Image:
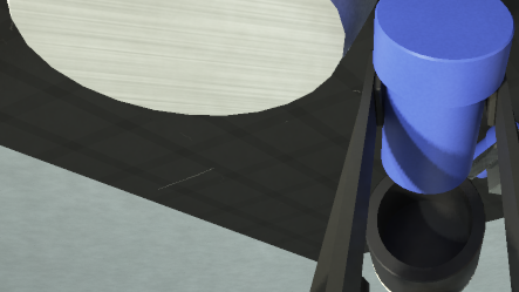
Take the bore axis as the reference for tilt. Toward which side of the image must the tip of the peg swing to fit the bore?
Right
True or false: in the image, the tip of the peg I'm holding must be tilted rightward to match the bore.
True
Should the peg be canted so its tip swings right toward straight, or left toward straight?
Right
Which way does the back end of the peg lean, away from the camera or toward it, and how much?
Away from the camera, 13.9 degrees.
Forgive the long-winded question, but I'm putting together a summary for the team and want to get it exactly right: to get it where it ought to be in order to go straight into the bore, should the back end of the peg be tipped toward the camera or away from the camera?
Toward
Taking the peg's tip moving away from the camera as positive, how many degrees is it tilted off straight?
-13.9°
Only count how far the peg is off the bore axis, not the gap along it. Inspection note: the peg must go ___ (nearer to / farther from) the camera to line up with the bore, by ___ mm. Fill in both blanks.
Nearer to, 11 mm
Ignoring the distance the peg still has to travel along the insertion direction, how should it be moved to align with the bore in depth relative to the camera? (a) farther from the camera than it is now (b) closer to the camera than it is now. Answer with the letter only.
b
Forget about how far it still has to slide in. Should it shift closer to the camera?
Yes
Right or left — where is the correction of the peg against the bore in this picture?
Left
